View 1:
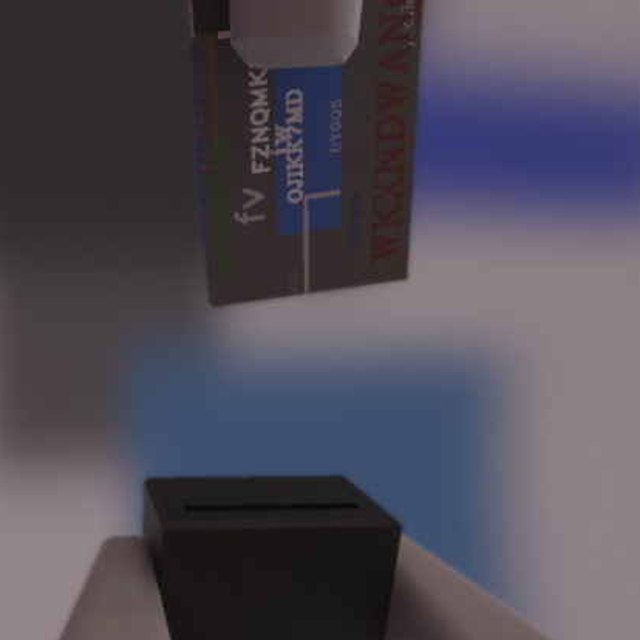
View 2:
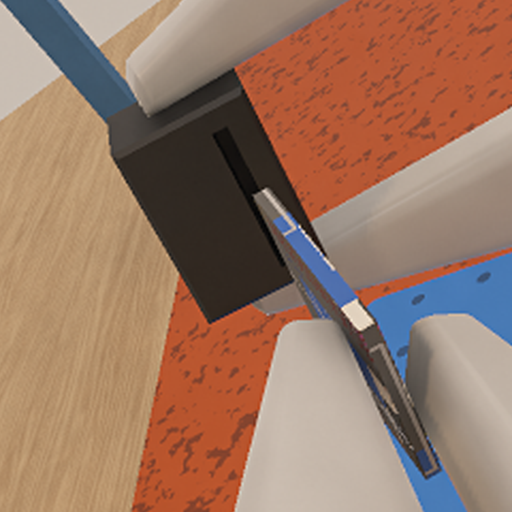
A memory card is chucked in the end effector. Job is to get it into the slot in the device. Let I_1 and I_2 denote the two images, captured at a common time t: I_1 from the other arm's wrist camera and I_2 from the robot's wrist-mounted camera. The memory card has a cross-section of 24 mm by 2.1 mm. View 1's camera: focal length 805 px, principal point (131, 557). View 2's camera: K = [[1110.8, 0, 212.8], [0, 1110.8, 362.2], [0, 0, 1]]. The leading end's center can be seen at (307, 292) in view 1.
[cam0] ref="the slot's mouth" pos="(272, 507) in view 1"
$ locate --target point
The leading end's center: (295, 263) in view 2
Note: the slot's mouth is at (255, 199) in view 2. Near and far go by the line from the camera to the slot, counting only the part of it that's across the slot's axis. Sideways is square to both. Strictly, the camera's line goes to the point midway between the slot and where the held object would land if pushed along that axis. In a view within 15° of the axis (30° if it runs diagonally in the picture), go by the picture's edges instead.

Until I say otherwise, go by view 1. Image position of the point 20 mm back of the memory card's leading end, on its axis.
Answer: (306, 105)
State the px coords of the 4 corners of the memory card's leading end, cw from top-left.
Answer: (209, 304), (401, 276), (407, 280), (212, 308)
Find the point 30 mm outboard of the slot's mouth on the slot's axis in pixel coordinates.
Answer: (293, 275)
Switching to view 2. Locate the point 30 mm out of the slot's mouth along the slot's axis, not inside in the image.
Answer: (289, 285)
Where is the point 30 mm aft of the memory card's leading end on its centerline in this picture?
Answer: (395, 395)
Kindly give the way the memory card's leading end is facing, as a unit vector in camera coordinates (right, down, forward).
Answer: [-0.30, -0.54, 0.79]
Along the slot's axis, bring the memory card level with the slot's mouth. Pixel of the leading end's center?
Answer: (261, 185)
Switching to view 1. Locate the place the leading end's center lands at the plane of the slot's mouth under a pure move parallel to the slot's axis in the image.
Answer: (286, 511)
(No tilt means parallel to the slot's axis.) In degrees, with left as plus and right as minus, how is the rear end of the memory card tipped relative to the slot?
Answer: +6°
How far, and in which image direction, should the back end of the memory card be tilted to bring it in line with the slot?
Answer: 6° to the right
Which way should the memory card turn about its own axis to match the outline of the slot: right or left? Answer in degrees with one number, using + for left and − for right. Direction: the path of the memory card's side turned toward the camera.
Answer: -1
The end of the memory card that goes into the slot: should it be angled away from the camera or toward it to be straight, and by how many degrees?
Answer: Toward the camera, 10°
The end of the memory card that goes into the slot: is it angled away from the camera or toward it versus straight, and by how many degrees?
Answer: Away from the camera, 10°
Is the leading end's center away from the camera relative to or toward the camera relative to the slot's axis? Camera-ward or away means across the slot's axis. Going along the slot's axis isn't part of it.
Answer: toward
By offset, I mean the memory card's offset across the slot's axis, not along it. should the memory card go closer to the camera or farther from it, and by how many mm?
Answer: farther from the camera, 1.3 mm
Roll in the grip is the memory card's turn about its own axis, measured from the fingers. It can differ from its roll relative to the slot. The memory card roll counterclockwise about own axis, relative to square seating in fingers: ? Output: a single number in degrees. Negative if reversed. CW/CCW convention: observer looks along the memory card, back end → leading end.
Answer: 26
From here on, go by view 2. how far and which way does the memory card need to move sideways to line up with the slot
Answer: 1.7 mm left
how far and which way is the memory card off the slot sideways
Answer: 1.7 mm right
